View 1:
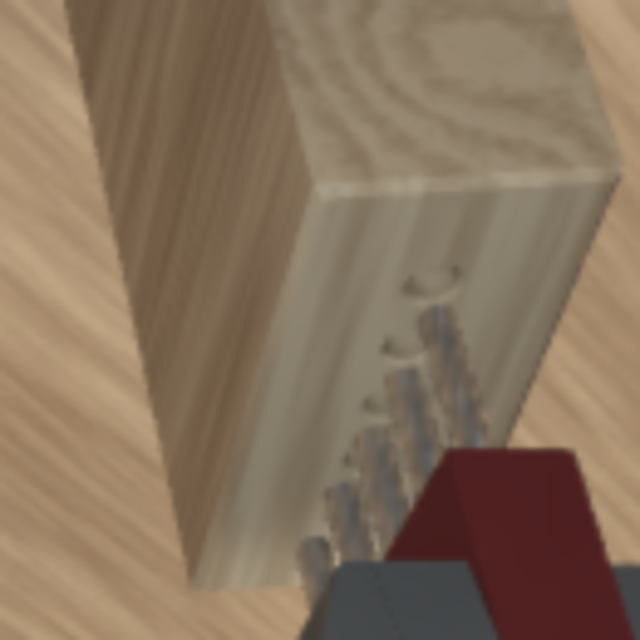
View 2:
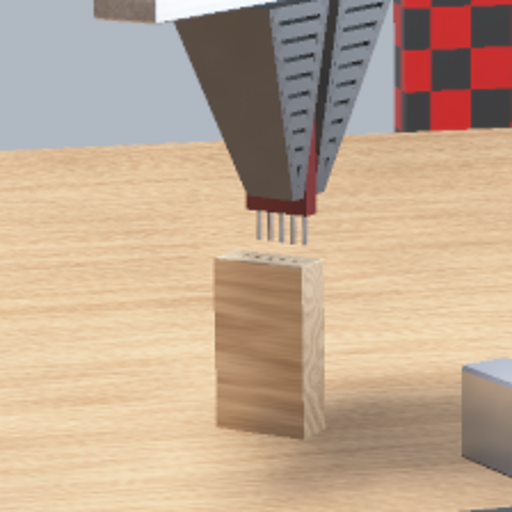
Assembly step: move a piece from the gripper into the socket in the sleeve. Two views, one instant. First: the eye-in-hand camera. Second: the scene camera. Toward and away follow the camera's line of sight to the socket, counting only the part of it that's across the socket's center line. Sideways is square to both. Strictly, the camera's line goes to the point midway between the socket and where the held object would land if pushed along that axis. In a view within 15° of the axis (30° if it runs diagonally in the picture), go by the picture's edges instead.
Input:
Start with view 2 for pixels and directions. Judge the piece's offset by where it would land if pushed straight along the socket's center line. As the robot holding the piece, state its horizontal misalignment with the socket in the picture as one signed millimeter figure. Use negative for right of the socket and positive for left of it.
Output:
-3.4 mm
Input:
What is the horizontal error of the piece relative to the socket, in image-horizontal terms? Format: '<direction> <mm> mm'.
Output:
right 3.4 mm
